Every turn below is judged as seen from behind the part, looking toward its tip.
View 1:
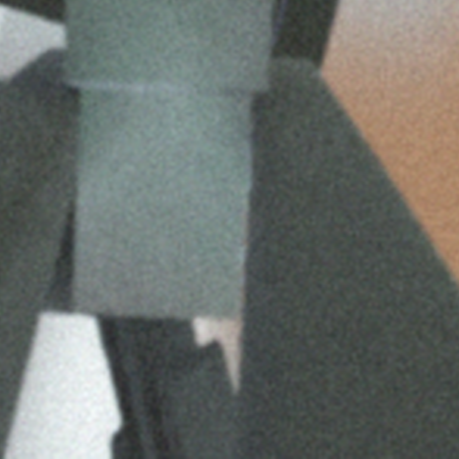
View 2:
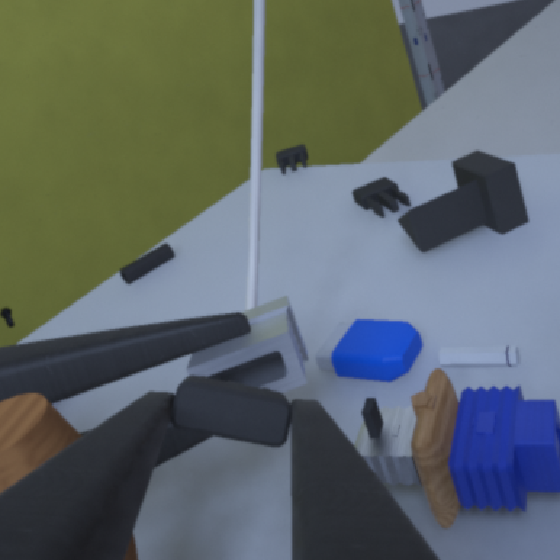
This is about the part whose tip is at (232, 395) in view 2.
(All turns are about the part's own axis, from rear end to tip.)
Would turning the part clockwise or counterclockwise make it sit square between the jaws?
counterclockwise
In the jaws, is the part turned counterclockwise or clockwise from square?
clockwise
